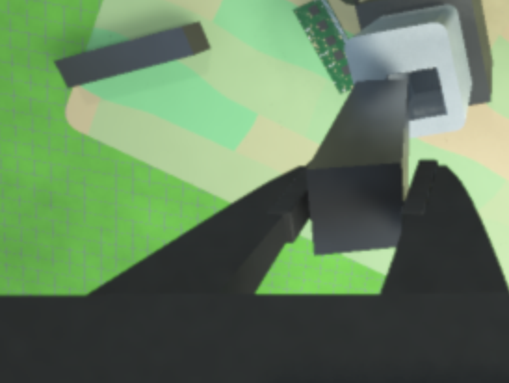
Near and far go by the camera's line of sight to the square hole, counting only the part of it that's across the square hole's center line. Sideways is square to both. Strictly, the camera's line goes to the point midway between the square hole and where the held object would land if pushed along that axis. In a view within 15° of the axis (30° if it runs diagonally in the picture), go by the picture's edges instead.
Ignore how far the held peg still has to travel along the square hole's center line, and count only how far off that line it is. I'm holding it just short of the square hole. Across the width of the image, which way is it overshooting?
To the left.

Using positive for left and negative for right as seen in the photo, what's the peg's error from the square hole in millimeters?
+12 mm

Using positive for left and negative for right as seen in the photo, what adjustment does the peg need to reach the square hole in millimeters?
-12 mm

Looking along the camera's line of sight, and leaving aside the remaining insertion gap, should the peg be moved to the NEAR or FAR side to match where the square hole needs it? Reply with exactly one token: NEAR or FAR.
NEAR

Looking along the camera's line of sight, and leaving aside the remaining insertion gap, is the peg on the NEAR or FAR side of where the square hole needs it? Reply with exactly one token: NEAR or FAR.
FAR

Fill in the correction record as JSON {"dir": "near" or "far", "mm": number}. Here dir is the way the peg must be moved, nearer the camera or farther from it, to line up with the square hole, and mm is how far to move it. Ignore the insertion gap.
{"dir": "near", "mm": 11}

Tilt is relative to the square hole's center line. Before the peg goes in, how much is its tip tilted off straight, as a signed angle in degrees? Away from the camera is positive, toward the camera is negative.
+9°

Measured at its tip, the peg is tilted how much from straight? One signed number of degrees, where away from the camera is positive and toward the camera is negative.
+9°

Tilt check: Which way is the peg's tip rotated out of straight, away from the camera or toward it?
The tip is rotated 9° away from the camera.

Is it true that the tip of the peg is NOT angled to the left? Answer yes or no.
no

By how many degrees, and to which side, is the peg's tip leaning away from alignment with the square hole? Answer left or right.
6 degrees, left

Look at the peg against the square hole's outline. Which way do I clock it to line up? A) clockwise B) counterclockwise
B
